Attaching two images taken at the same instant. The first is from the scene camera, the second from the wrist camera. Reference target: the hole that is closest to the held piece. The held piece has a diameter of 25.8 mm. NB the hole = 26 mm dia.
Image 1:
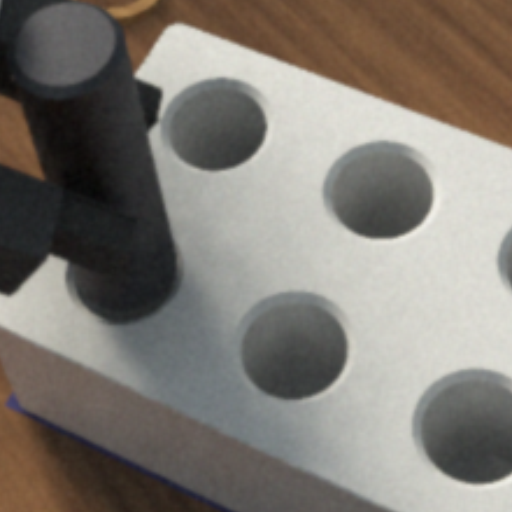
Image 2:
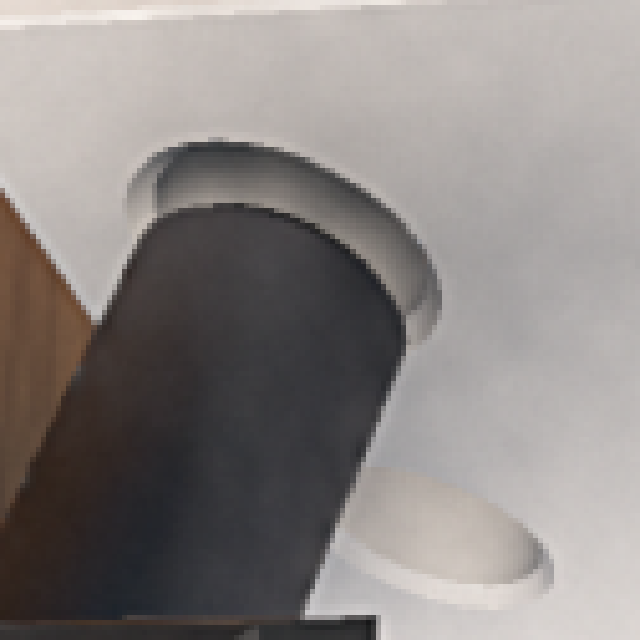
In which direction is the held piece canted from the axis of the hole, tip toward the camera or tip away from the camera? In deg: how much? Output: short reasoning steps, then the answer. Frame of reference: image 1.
If it were straight, the held piece would be seen about 32° from end-on
It's seen about 32° from end-on
Its tail end leans 32 - 32 = 0°
So: 0°
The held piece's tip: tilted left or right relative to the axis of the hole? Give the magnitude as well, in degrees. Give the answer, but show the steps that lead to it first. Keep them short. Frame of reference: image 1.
Tip at (126, 268)
50 mm back along its center line: (96, 157)
If it were straight, that would be at (92, 158)
The difference has a component of 3.4 px right
At about 4.36 px/mm, that's 3.4 / 4.36 = 0.8 mm
Its tail end leans asin(0.8 / 50) = 1° that way, so its tip points left
So: left, 1°
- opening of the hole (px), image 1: (124, 271)
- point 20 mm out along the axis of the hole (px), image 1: (111, 229)
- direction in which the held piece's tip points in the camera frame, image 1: [0.13, 0.64, 0.76]
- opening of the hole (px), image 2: (279, 262)
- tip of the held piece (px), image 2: (276, 287)
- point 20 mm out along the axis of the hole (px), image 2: (194, 447)
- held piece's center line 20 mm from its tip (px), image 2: (195, 474)
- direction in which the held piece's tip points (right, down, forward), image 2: [0.37, -0.87, 0.33]
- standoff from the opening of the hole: 1.9 mm
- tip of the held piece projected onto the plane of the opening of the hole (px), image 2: (283, 270)
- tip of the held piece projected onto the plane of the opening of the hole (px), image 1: (128, 272)
